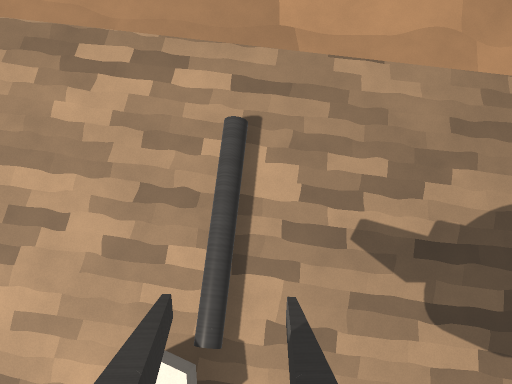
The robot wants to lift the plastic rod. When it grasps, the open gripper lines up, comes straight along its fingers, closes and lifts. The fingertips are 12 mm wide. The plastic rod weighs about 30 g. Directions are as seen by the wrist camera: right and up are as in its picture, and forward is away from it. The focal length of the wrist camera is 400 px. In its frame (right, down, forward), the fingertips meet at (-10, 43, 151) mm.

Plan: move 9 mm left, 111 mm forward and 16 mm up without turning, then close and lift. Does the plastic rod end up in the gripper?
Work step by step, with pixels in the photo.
Open fingertips: (194, 233) and (260, 234)
Their height above the table: 5 mm
Way in: clear.
The fingers overlap it by 20 mm from their tips.
Width at the pads: 17 mm
Once gripped, the pads press on it head-on.
Weight: about 30 g
Center of mass: (223, 225)
The pads can hold that.
Answer: Yes

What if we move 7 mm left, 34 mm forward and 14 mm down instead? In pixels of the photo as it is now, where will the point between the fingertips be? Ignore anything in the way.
(218, 315)

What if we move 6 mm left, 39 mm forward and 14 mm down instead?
(223, 313)
